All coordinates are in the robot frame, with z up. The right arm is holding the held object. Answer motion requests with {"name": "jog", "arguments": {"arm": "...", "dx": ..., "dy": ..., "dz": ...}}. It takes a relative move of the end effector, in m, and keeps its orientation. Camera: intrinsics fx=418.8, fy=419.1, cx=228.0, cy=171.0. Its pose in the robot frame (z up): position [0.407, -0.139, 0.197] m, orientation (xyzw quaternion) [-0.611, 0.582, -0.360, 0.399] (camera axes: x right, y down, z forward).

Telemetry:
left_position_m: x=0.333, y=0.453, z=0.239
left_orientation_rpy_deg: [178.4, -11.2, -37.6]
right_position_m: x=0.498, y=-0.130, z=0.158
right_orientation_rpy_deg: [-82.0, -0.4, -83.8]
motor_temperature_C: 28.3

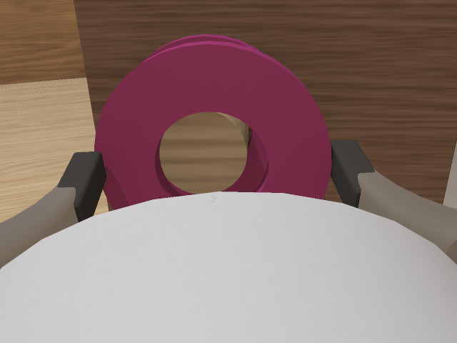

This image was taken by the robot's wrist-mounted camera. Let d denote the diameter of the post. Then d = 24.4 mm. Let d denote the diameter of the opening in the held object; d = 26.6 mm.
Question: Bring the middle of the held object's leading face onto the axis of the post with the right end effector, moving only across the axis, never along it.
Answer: {"name": "jog", "arguments": {"arm": "right", "dx": 0.000, "dy": 0.004, "dz": -0.002}}
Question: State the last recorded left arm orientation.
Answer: [178.4, -11.2, -37.6]
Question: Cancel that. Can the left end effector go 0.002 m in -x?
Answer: {"name": "jog", "arguments": {"arm": "left", "dx": -0.002, "dy": 0.000, "dz": 0.000}}
